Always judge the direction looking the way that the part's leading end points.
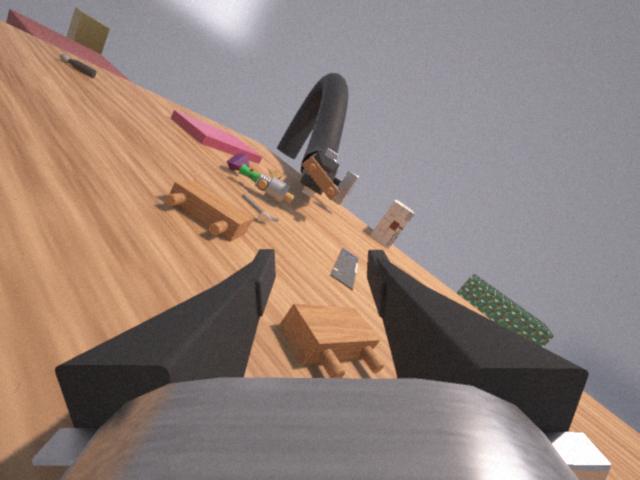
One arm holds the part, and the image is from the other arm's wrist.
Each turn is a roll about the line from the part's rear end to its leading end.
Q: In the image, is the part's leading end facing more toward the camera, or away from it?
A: toward
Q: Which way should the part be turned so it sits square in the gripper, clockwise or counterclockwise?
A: clockwise
